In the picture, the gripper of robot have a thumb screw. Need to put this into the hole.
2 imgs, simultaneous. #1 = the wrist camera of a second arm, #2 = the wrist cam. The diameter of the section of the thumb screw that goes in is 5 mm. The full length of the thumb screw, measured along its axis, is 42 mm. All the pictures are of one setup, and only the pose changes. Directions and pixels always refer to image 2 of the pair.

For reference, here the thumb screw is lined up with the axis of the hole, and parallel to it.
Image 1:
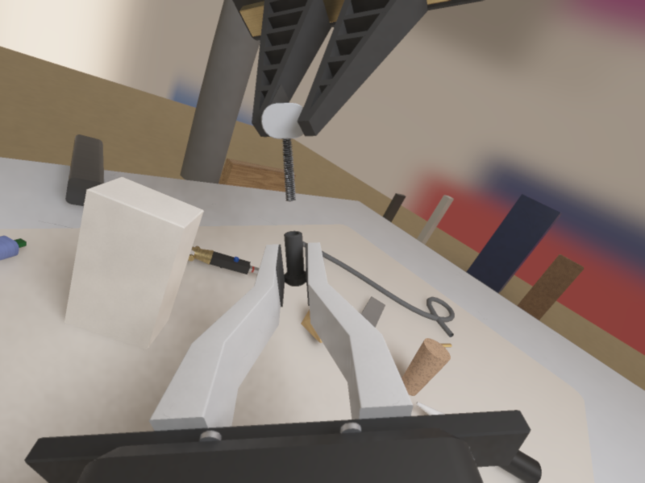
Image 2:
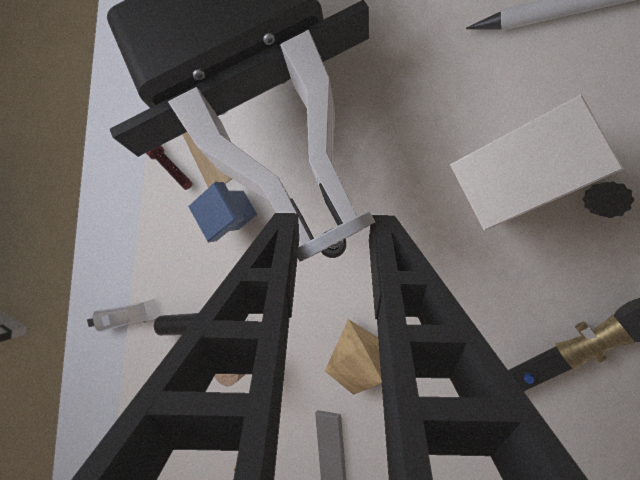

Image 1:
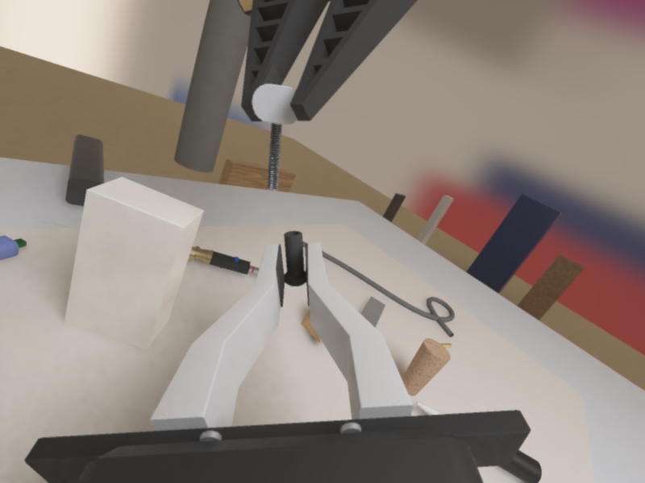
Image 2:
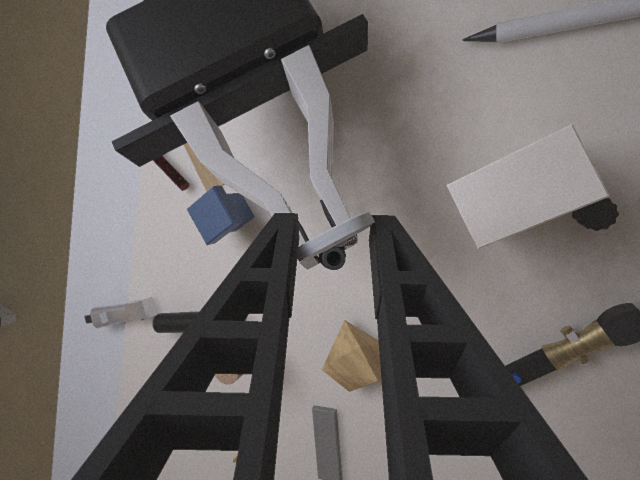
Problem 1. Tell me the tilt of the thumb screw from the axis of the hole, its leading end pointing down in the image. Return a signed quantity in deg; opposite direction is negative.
0

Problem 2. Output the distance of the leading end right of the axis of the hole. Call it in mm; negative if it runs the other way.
4.4

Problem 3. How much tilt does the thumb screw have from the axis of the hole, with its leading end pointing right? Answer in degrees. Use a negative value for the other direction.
11

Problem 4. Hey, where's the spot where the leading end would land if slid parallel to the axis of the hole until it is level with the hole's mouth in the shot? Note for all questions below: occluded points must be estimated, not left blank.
(345, 237)

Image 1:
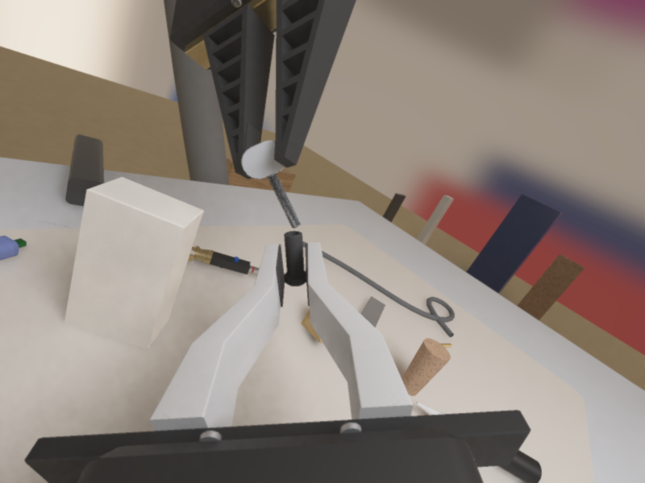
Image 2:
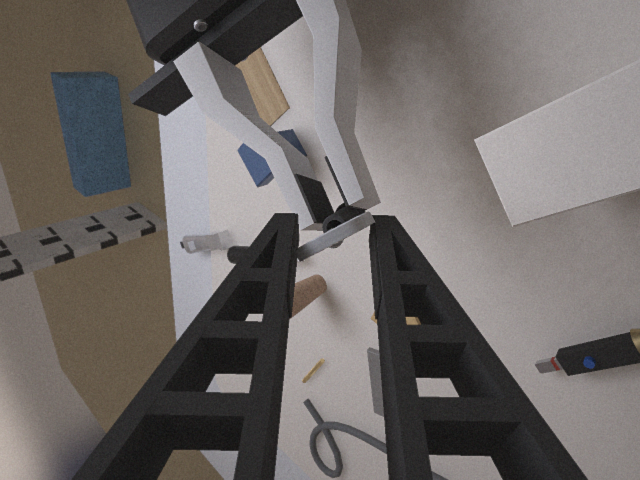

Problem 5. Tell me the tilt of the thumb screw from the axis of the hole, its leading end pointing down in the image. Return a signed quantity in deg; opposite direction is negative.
15

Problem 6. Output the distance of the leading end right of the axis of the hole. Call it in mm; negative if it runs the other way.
0.2

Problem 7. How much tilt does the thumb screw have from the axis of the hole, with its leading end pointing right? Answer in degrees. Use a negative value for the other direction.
-15

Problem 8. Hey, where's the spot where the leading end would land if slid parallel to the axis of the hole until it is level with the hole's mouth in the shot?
(335, 239)

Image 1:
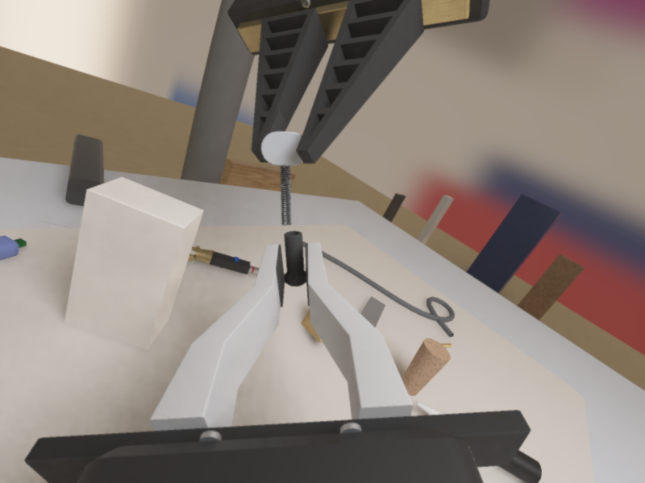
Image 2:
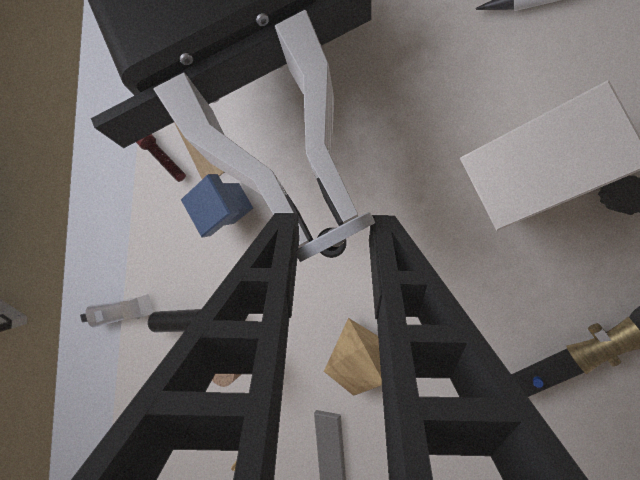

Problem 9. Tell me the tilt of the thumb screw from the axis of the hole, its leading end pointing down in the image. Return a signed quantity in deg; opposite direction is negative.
-1

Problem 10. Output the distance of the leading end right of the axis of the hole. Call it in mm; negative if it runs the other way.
2.2

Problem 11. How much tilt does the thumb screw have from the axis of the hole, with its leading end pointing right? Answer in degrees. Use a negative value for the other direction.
3

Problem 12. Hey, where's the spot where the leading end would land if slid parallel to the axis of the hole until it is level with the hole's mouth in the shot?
(338, 237)
